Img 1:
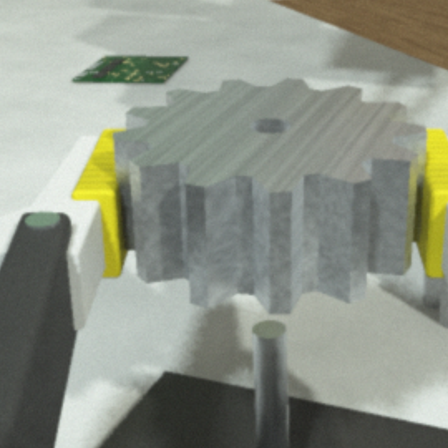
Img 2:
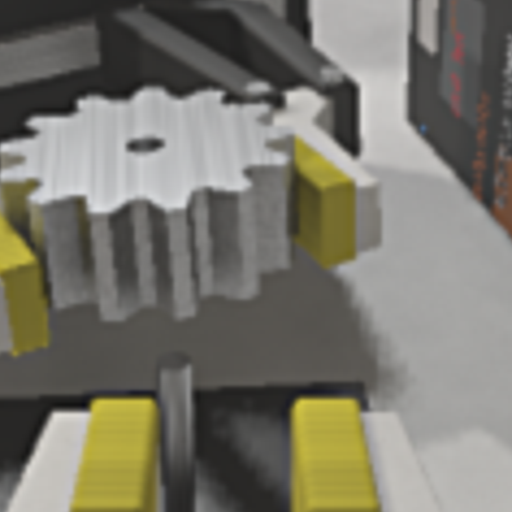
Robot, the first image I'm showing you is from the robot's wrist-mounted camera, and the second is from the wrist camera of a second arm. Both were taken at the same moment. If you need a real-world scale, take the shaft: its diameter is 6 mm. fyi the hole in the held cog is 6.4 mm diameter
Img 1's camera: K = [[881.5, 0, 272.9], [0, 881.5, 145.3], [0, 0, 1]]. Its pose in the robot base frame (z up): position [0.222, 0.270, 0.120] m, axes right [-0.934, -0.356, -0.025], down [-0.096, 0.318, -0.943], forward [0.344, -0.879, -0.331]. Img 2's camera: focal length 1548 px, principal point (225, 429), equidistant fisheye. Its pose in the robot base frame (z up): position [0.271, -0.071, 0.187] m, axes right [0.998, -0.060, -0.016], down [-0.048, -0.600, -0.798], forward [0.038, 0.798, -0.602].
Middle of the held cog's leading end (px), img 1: (270, 232)
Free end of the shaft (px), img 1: (269, 329)
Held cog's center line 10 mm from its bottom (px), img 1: (270, 176)
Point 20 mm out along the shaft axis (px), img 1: (266, 224)
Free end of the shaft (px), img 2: (172, 361)
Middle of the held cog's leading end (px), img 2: (154, 247)
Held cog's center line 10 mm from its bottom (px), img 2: (149, 192)
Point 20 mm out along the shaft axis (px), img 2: (168, 260)
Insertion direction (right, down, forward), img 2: [0.02, 0.80, 0.60]
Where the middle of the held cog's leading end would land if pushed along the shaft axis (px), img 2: (159, 350)
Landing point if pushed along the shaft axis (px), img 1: (273, 342)
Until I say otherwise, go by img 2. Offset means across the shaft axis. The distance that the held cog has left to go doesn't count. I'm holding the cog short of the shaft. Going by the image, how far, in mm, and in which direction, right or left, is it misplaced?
2.2 mm, left
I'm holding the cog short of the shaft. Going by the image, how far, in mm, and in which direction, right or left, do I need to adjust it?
2.2 mm, right
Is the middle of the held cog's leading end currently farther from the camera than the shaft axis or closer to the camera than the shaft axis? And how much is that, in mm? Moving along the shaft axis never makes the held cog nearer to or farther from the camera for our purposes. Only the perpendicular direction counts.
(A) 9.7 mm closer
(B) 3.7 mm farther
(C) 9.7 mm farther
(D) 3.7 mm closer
B
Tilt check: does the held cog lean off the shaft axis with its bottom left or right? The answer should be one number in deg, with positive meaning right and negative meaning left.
2
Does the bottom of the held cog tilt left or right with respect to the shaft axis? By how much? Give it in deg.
2° right
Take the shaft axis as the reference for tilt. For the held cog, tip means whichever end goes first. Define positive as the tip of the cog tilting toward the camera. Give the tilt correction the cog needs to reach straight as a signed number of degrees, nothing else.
-2
